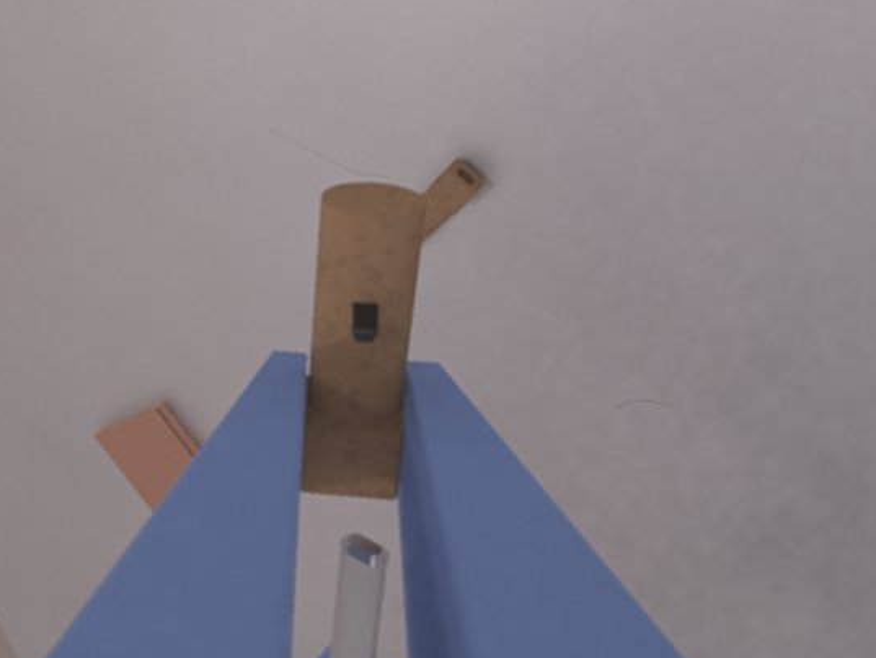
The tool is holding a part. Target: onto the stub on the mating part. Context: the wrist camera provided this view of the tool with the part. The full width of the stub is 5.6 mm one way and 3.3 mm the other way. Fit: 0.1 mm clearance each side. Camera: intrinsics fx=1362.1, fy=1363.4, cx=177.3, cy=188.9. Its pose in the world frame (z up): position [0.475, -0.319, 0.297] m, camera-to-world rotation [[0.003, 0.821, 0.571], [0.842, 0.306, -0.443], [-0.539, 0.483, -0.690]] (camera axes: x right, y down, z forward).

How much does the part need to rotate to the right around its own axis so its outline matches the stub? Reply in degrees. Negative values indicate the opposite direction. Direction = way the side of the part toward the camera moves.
-32

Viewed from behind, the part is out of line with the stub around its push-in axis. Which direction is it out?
Counterclockwise

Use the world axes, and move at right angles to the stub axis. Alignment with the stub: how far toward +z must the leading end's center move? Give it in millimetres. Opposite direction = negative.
2.1

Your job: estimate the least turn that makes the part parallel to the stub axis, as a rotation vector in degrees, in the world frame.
[0, 0, 0]

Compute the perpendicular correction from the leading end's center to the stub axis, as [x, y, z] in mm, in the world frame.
[0.0, 3.6, 2.1]

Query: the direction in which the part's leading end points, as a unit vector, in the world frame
[1.00, 0.00, -0.01]

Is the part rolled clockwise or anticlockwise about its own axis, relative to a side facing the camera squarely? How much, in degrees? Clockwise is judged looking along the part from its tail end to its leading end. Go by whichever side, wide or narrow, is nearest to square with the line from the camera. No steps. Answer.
anticlockwise, 3 deg

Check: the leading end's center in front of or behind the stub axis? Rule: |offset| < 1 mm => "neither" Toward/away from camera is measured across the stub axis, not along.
behind

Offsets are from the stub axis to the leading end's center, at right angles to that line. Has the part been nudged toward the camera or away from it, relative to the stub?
Away from it
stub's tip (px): (365,544)
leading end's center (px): (348,470)
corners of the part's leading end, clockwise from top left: (301,440), (395,447), (396,502), (298,494)
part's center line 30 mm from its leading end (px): (369,246)
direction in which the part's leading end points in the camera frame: [0.01, 0.82, 0.58]
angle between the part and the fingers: 70 deg
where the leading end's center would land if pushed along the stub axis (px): (343,517)
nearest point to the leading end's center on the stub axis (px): (370,497)
